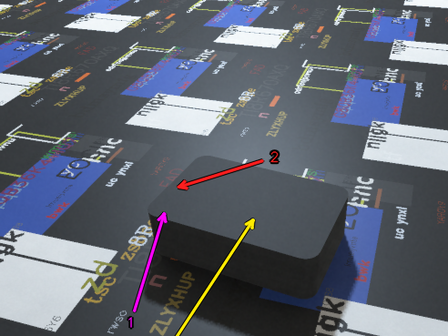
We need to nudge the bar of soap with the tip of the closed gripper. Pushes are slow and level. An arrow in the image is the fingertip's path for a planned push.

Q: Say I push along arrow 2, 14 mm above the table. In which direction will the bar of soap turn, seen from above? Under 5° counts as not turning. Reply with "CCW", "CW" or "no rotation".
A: CCW
